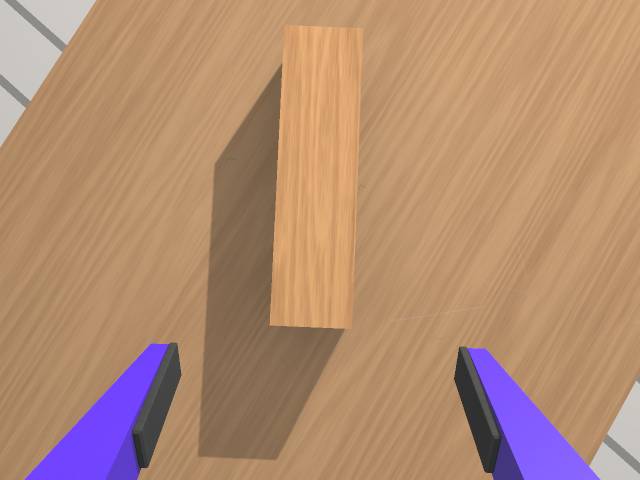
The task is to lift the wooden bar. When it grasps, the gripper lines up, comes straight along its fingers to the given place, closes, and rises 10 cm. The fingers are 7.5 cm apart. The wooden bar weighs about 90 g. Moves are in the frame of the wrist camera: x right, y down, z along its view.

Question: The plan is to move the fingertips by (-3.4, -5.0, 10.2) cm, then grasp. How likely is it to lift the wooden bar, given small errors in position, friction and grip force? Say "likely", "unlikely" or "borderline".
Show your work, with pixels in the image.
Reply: Open fingertips: (164, 200) and (325, 202)
Their height above the table: 2.0 cm
Way in: a finger hits the wooden bar at (326, 226).
Answer: unlikely

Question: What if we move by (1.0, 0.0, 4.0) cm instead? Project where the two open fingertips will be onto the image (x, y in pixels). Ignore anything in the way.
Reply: (238, 332) and (454, 335)

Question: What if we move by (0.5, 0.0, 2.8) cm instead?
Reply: (219, 339) and (450, 342)

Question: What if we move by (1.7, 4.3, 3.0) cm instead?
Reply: (255, 468) and (484, 471)

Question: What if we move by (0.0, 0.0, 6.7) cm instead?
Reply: (224, 320) and (412, 323)

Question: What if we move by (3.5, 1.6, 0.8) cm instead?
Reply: (310, 409) and (571, 413)

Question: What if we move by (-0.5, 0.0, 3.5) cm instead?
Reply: (193, 335) and (415, 338)
